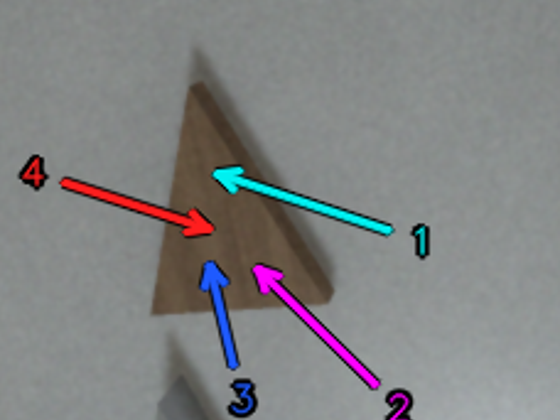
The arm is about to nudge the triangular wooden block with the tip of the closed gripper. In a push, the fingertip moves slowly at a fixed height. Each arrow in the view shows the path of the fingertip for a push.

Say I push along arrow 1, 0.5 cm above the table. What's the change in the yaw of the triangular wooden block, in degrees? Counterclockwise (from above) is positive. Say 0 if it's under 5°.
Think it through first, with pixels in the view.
The push goes from [388, 230] to [217, 173].
In the view, it goes mostly left.
The center of mass is at [229, 235].
The push's line passes above the center of mass.
Pushing left, above the center of mass, turns it counterclockwise.
Answer: 29
